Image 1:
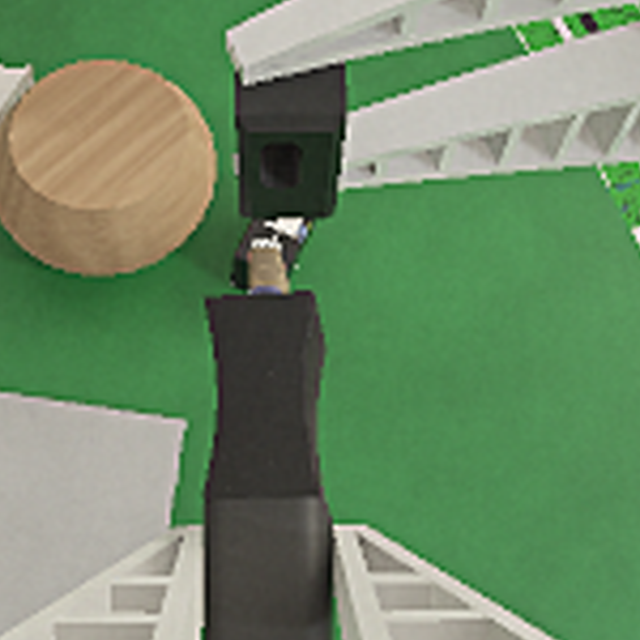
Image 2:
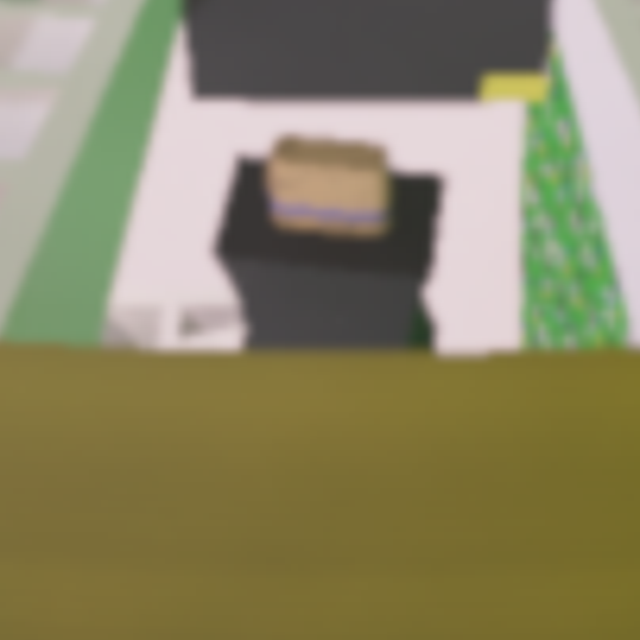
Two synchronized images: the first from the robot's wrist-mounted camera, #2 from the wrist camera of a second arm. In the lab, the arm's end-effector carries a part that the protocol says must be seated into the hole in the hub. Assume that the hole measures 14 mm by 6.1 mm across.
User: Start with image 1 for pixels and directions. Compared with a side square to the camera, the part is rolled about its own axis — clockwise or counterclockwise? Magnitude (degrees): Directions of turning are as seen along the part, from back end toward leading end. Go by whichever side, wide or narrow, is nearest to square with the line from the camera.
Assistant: 7 deg counterclockwise
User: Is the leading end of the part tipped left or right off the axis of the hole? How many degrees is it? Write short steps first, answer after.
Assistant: Leading end at (268, 264)
50 mm back along its center line: (271, 610)
If it were straight, that would be at (271, 610)
The difference has a component of 0.0 px left
At about 7.55 px/mm, that's 0.0 / 7.55 = 0.0 mm
Its back end leans asin(0.0 / 50) = 0° that way
Answer: 0 deg
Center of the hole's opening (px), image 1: (281, 166)
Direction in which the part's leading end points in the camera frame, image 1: [-0.01, -0.96, 0.29]
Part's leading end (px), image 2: (329, 152)
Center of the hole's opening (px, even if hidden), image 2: (326, 47)
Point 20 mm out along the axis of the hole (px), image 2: (329, 190)
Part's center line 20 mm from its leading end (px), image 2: (332, 276)
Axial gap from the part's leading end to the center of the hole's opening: 16.5 mm
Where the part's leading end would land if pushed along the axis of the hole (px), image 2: (327, 32)
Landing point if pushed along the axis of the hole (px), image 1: (267, 166)
